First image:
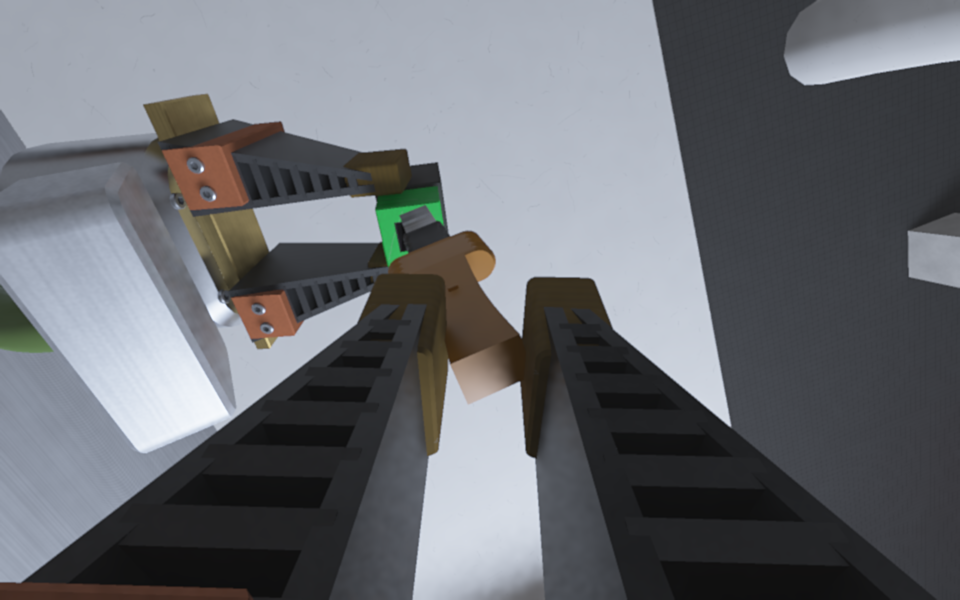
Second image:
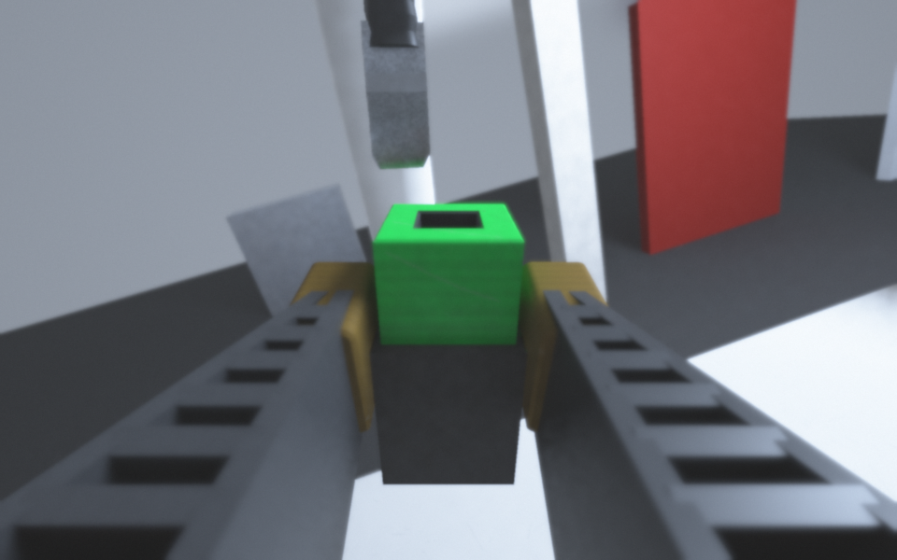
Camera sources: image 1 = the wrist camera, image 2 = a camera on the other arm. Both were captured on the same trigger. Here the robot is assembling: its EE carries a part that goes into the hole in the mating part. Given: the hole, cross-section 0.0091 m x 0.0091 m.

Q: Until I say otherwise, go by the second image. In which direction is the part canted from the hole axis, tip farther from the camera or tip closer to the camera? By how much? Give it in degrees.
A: closer, 9°

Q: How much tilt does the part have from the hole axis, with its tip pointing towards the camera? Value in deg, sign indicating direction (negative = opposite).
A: 9

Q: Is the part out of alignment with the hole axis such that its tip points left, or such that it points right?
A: right

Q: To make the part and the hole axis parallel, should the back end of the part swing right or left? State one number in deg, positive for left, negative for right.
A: -2

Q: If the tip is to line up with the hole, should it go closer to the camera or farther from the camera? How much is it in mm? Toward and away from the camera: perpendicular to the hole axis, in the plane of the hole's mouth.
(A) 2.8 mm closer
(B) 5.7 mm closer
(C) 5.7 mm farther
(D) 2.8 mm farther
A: A

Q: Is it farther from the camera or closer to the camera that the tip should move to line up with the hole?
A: closer

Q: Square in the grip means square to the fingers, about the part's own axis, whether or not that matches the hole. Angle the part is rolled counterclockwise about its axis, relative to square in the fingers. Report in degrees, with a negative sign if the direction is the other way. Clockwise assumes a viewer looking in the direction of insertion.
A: 18

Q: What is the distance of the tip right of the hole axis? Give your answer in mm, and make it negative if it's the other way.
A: -7.0

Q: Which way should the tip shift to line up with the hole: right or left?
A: right

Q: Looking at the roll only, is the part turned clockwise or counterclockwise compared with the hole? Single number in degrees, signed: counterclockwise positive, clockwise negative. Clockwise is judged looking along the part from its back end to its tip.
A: 12

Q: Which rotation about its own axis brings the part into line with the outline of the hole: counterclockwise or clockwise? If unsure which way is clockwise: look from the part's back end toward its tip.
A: clockwise
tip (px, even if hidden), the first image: (416, 220)
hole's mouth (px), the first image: (413, 235)
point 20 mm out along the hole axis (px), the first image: (412, 263)
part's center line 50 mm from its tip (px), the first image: (455, 296)
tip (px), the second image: (400, 168)
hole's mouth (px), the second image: (448, 218)
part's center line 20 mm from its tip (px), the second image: (389, 15)
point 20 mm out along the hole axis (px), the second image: (448, 69)
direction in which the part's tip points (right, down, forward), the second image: [0.04, 0.96, 0.27]
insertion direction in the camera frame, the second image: [0.00, 0.91, 0.42]
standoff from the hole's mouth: 7.1 mm
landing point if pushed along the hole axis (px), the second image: (402, 214)
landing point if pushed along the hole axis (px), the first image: (416, 212)

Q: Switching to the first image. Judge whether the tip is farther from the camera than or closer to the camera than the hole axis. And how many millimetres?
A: closer, 7.5 mm
